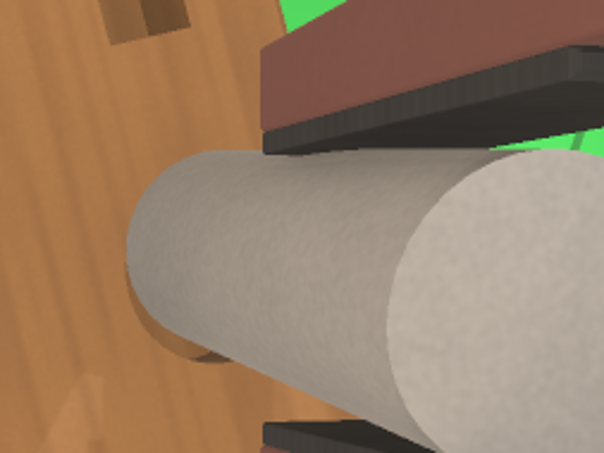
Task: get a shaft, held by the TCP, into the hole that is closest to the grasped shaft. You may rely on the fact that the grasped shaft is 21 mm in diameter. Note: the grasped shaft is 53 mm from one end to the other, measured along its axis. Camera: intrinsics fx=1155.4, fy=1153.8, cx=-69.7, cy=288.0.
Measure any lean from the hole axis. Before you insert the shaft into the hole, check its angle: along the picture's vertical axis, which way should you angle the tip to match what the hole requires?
Down
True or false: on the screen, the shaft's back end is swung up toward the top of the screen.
False
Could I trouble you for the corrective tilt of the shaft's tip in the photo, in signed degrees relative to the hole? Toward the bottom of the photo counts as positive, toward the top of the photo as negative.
+9°
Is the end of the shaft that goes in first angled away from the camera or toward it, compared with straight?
away
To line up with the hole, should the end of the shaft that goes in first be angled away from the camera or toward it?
toward
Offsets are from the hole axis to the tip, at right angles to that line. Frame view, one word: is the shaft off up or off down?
up
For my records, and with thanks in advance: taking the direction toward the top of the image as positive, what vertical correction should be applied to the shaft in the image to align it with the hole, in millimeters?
-2.7 mm
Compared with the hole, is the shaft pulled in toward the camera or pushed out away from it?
Pulled in
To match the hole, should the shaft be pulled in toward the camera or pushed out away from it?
Pushed out
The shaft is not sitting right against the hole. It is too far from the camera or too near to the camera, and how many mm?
Too near to the camera, by 4.3 mm.
